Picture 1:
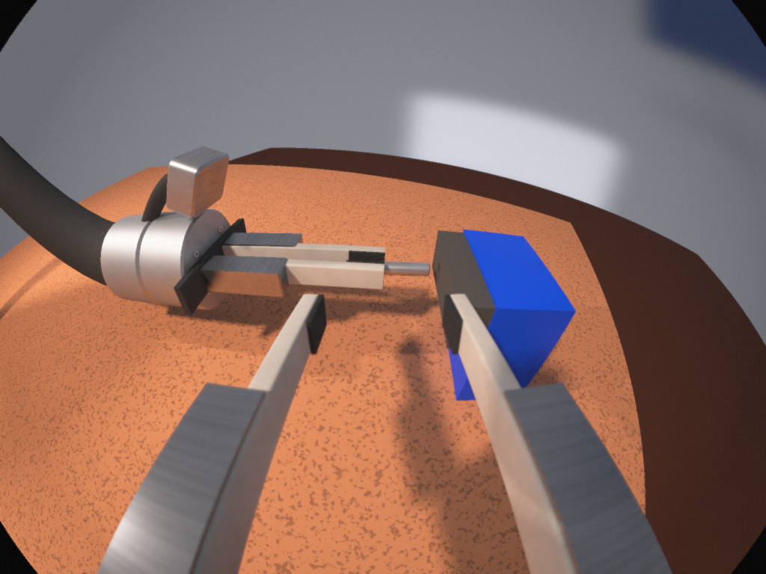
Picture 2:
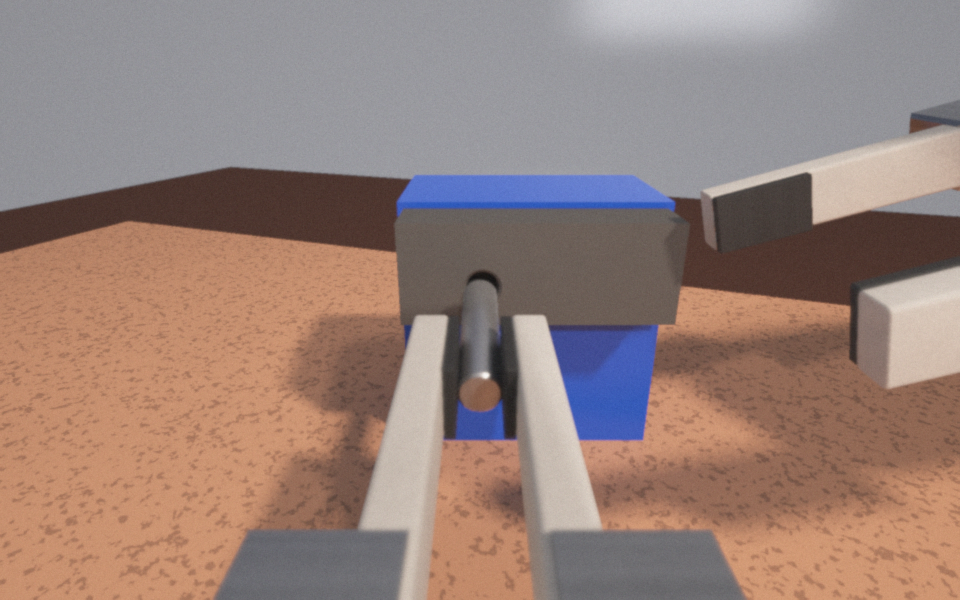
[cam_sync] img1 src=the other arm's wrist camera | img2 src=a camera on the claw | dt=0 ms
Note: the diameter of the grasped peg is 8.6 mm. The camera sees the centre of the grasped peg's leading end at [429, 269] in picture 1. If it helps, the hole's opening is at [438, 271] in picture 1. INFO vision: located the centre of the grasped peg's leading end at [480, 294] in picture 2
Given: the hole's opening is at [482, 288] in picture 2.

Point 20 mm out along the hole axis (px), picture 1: [406, 269]
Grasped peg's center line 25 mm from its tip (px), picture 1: [389, 268]
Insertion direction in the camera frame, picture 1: [1.00, 0.06, 0.01]
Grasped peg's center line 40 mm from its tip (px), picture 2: [479, 378]
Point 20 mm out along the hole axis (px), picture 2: [482, 318]
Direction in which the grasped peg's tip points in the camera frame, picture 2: [0.00, -0.41, 0.91]
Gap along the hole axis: 5.9 mm
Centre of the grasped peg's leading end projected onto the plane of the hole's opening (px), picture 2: [480, 286]
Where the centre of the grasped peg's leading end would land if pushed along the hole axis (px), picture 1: [438, 270]
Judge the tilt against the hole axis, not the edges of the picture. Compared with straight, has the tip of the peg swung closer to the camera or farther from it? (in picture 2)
closer
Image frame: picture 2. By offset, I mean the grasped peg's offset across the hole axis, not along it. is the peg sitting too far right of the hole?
no
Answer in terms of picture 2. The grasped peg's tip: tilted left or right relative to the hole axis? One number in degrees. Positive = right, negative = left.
0.1
